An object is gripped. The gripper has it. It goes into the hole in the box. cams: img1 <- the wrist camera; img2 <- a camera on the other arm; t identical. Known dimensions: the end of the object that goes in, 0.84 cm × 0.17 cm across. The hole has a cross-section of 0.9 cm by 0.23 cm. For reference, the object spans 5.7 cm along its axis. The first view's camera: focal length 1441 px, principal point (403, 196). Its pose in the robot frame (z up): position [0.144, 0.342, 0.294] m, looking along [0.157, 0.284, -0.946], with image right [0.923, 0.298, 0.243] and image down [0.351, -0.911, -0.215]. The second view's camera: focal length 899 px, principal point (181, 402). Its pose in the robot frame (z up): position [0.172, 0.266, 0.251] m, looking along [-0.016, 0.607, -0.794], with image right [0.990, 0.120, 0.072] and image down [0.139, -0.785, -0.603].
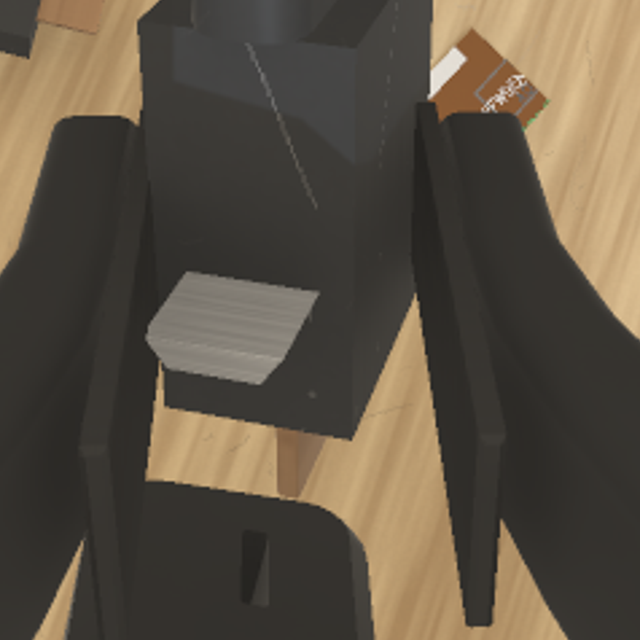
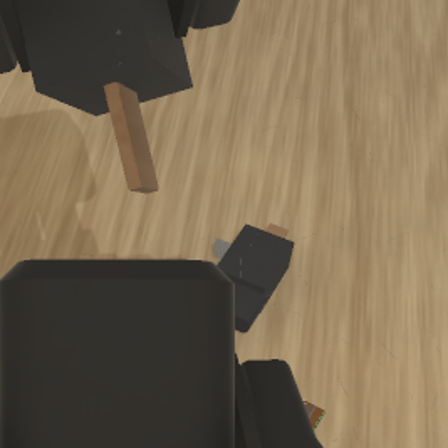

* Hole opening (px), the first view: (255, 566)
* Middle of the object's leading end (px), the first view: (304, 464)
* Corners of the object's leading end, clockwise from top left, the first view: (309, 431), (328, 435), (298, 499), (278, 495)
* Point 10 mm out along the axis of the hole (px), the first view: (281, 469)
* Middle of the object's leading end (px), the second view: (144, 190)
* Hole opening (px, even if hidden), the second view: (131, 279)
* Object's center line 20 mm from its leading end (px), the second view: (105, 23)
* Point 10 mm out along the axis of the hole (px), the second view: (131, 196)
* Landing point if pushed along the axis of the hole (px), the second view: (144, 279)
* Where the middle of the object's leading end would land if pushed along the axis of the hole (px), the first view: (275, 569)
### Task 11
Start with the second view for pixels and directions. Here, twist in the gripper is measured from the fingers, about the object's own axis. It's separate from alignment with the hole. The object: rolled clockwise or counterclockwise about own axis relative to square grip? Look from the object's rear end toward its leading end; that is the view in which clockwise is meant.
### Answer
Clockwise
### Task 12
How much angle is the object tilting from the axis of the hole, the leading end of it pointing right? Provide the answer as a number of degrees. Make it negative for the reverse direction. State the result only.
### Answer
+13.3
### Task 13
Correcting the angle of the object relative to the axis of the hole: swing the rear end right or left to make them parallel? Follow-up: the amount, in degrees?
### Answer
Right, 13.3°
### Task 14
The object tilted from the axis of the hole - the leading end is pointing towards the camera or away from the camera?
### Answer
Away
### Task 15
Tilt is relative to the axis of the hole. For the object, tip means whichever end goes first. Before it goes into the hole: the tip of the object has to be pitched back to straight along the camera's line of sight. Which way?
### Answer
Toward the lens
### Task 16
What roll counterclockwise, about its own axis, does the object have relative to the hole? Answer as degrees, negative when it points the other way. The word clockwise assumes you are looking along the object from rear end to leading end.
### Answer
-18.2
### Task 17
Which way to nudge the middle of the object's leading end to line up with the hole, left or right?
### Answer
Left
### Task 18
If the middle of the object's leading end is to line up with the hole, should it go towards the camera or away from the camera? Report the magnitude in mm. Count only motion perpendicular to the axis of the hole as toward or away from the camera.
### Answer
Towards, 0.1 mm
